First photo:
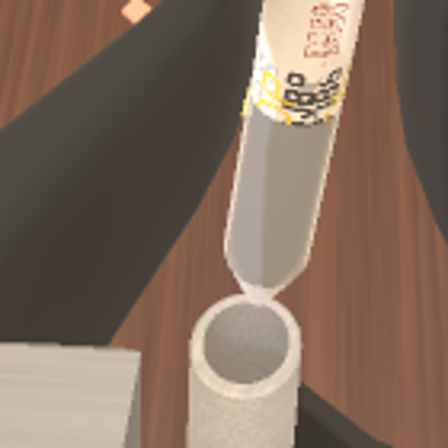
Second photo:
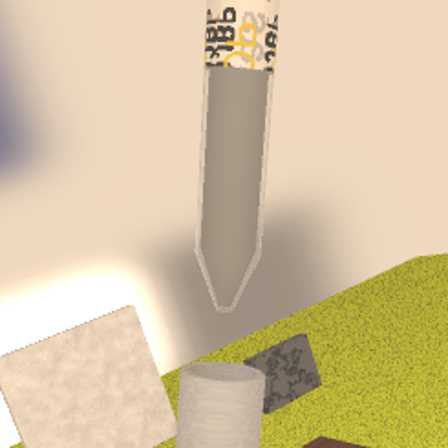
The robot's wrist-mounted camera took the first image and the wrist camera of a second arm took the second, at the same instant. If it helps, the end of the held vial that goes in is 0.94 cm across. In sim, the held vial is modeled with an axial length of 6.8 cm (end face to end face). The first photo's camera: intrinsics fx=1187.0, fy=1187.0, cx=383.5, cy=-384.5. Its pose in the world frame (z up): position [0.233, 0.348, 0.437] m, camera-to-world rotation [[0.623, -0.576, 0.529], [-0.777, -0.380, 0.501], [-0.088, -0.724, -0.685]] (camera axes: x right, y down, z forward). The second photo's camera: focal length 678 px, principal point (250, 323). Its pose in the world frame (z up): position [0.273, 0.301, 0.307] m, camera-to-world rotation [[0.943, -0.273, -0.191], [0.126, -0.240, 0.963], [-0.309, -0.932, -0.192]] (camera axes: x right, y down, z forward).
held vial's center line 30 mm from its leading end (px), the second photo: (237, 96)
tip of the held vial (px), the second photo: (224, 310)
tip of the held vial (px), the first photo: (257, 295)
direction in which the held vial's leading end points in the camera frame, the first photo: [-0.17, 0.88, 0.44]
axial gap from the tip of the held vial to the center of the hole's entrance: 9.5 mm
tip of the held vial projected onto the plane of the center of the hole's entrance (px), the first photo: (254, 352)
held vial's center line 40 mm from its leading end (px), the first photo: (306, 37)

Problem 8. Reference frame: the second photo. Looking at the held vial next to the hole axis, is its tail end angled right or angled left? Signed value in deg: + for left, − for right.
+1
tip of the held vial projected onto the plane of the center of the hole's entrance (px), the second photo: (219, 373)
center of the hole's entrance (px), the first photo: (246, 341)

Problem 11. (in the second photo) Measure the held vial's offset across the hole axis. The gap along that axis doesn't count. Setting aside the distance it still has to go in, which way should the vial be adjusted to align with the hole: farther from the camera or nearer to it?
Farther
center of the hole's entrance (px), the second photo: (223, 371)

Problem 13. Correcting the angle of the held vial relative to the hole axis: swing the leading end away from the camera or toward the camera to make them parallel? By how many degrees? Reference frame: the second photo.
toward, 6 degrees

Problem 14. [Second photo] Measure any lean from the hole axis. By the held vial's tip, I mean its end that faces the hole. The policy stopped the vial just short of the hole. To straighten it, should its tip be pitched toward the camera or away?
Its tip should be pitched toward the camera.
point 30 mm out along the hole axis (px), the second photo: (239, 169)
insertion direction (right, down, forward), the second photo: [-0.08, 0.98, 0.16]

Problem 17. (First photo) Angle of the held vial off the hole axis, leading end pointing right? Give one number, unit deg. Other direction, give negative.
-5

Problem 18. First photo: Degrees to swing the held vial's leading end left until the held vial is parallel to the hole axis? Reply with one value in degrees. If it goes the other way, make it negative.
-5

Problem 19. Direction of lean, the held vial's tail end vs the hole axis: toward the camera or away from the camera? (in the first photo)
toward

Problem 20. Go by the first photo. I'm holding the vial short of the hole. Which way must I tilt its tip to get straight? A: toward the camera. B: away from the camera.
A

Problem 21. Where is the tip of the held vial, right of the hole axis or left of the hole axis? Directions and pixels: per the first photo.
right
